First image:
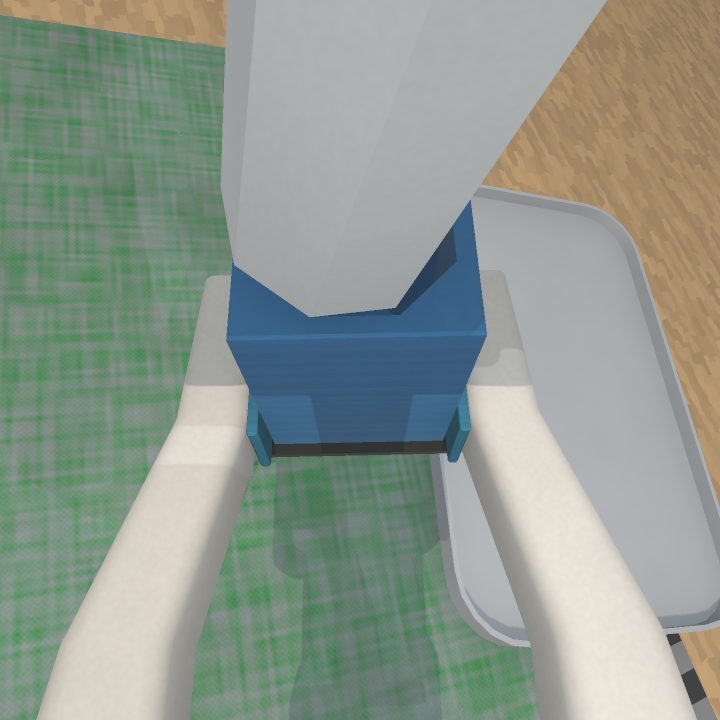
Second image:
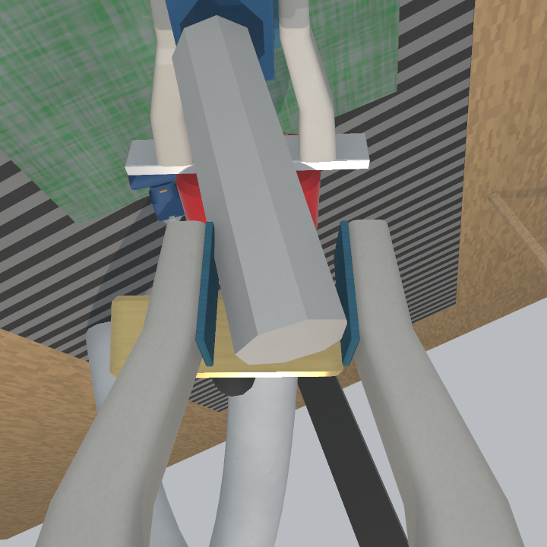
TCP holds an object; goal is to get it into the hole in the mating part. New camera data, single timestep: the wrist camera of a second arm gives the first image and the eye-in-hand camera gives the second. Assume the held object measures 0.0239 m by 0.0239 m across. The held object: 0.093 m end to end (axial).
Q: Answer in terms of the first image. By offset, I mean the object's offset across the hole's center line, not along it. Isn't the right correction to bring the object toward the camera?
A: No
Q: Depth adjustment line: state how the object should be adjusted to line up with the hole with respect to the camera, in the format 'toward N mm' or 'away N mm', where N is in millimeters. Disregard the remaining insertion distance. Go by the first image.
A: away 2 mm
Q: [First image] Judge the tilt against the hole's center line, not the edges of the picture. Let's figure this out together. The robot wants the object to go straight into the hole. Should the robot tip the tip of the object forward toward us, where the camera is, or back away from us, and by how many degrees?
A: Forward toward us, 5 degrees.
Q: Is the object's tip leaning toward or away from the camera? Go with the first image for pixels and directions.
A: It's leaning away from the camera.
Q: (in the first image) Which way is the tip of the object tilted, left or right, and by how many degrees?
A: Left, 13 degrees
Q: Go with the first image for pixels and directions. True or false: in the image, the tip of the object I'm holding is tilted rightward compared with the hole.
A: False
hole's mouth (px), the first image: (354, 228)
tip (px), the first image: (331, 218)
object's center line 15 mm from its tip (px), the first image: (362, 129)
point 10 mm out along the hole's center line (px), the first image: (353, 172)
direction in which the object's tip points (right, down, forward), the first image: [-0.23, 0.34, 0.91]
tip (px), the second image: (214, 56)
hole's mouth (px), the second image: (223, 39)
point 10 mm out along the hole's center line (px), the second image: (221, 59)
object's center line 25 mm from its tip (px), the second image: (231, 115)
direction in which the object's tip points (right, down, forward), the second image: [-0.24, -0.86, 0.44]
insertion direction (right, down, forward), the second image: [0.00, -0.86, 0.51]
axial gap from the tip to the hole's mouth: 5 mm
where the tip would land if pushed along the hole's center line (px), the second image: (216, 46)
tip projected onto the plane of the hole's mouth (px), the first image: (333, 243)
